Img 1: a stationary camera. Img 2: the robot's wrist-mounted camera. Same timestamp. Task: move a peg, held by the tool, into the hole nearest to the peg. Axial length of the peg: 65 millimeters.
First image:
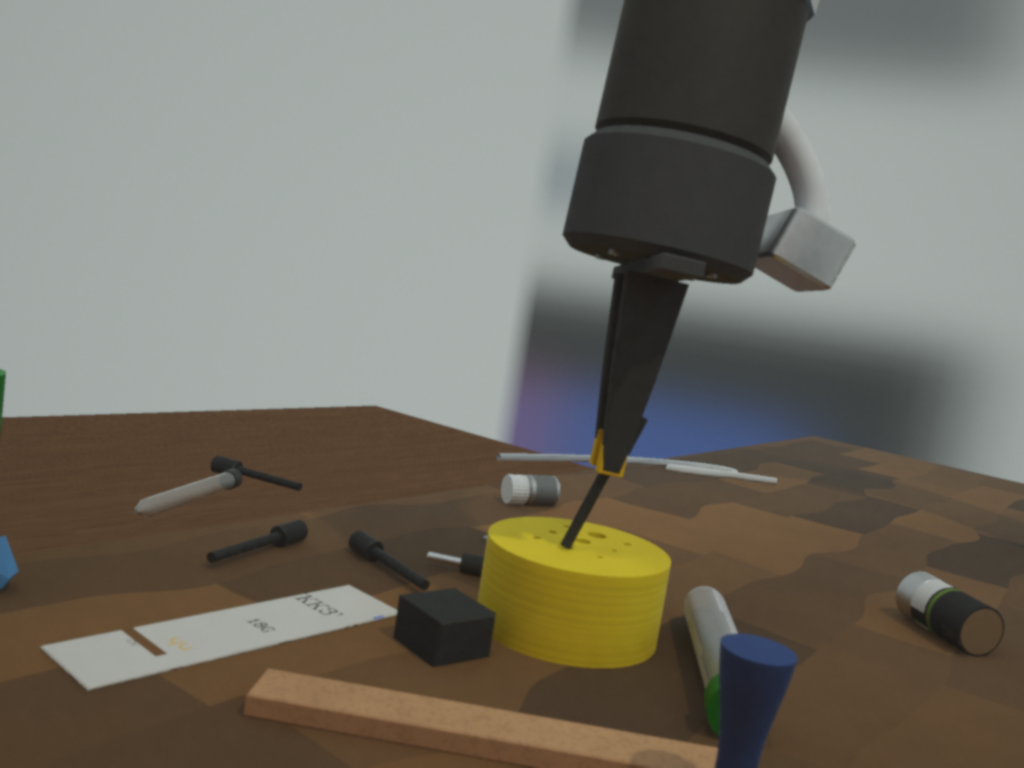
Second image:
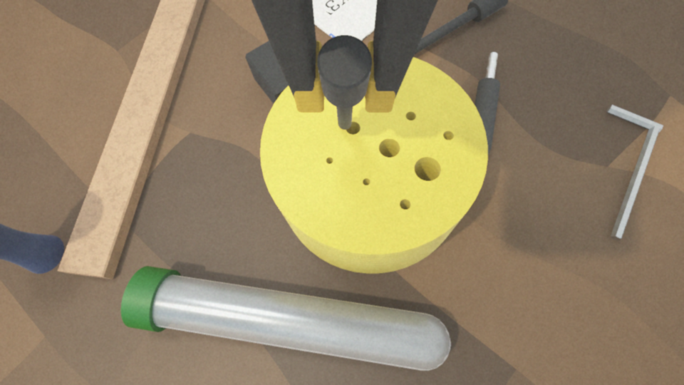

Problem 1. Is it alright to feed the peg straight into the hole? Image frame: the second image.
Not yet. Swing the peg's top 20° to the far side, pivoting on its tip. Shift the peg 2.9 mm right and 1.8 mm to the near side. Then guide it straight in.
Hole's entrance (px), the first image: (567, 547)
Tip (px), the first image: (565, 546)
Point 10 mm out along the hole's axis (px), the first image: (571, 524)
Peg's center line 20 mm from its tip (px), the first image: (587, 505)
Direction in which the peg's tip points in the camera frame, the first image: [-0.47, 0.88, 0.04]
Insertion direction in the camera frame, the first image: [-0.15, 0.98, 0.12]
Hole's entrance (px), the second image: (353, 128)
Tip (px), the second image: (344, 122)
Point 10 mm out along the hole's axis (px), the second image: (352, 113)
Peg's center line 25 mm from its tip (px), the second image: (344, 106)
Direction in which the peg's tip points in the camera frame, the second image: [0.00, 0.03, 1.00]
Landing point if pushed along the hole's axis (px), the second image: (344, 124)
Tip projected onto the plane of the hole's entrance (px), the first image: (564, 548)
